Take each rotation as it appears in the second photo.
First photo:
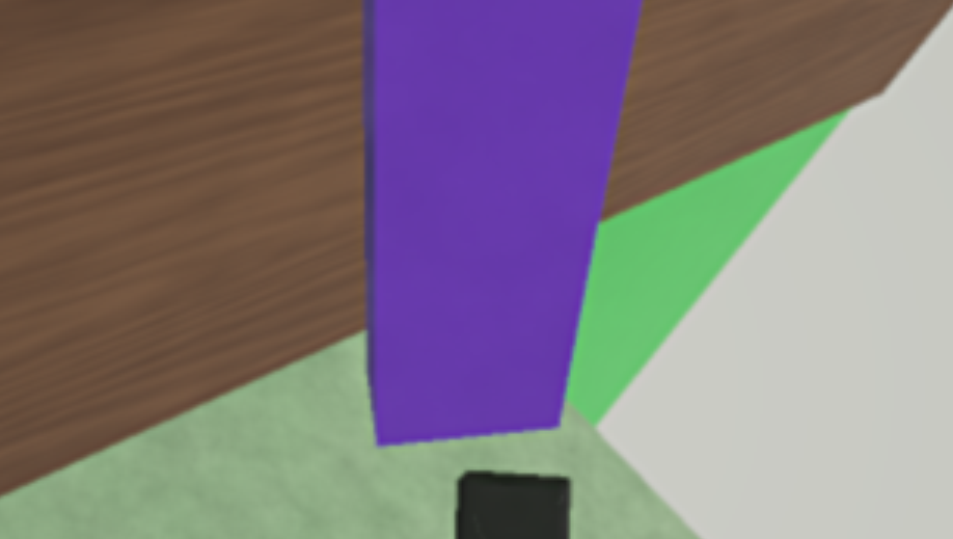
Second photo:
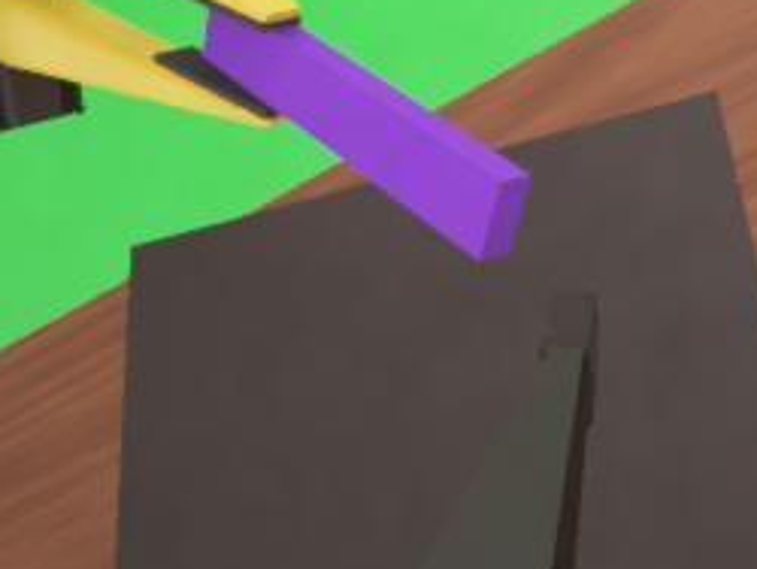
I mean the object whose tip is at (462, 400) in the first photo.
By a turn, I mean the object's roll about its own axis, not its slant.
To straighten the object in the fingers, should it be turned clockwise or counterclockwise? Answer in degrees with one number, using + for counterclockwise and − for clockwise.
9
